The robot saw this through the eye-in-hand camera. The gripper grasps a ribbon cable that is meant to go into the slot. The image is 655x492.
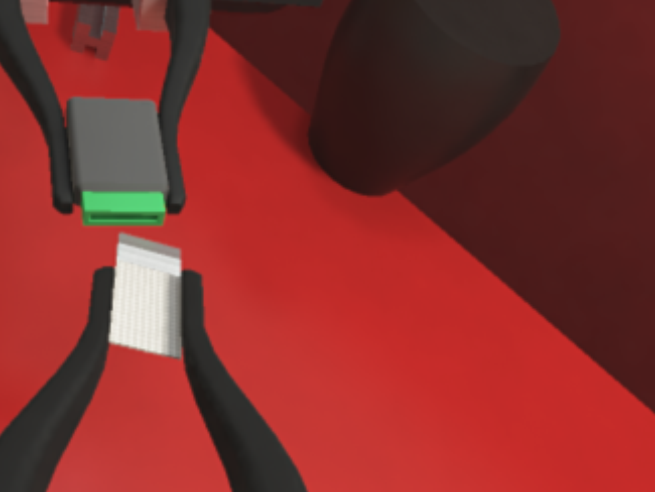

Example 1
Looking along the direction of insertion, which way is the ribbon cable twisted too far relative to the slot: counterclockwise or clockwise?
clockwise
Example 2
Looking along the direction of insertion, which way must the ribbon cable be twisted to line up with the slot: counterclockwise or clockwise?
counterclockwise
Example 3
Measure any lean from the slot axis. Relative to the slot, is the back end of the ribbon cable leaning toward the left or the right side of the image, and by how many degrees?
Toward the left side, 6 degrees
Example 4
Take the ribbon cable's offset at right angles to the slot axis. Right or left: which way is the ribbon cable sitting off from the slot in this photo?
right
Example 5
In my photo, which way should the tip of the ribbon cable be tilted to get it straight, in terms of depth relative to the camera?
Toward the camera
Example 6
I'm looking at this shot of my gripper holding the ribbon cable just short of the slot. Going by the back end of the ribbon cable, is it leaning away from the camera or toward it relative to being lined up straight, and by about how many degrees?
Toward the camera, 21°
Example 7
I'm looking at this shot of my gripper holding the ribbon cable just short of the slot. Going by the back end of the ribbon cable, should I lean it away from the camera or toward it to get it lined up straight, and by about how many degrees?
Away from the camera, 21°
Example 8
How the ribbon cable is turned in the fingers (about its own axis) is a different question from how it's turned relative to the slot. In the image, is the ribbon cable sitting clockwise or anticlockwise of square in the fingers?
clockwise
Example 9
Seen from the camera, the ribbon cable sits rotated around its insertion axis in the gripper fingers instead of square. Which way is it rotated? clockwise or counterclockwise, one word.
clockwise
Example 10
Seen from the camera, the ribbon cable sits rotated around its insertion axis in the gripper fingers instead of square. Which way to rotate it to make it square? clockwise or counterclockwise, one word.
counterclockwise
